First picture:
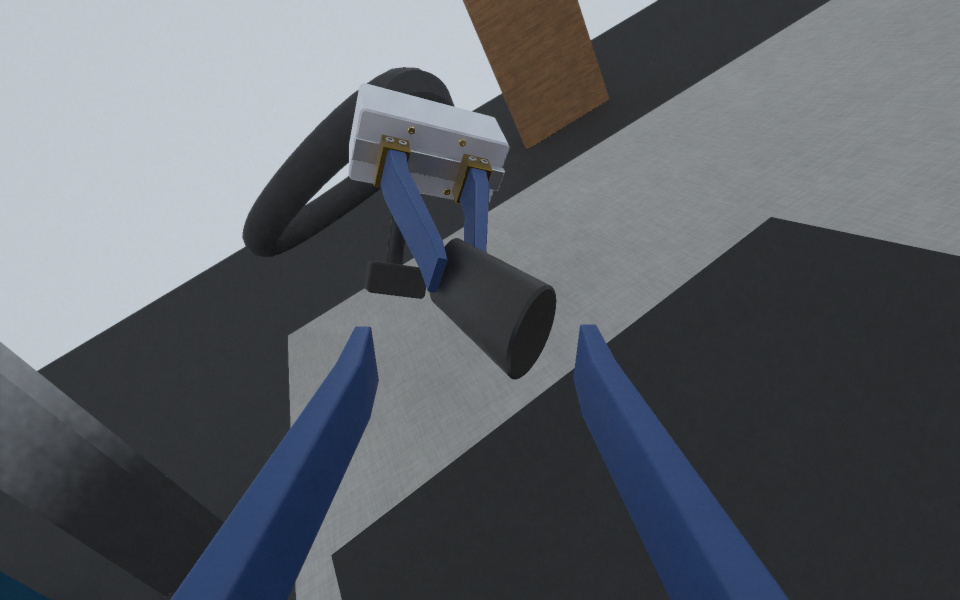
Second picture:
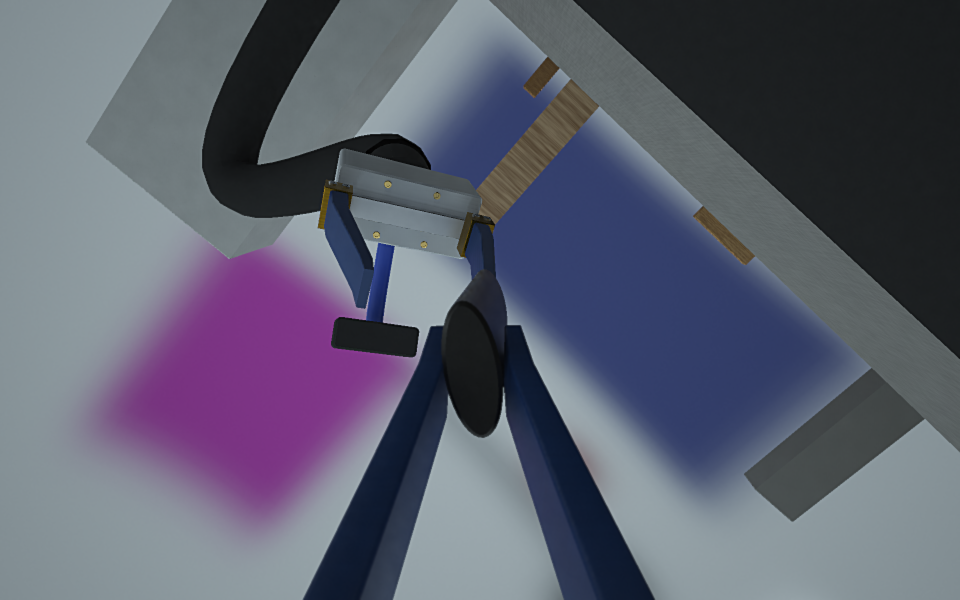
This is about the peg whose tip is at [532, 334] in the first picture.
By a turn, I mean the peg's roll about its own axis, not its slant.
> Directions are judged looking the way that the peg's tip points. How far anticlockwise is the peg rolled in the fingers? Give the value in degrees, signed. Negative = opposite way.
+9
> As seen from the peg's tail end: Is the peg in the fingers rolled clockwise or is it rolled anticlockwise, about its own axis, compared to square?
Anticlockwise
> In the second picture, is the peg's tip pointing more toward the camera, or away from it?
Away
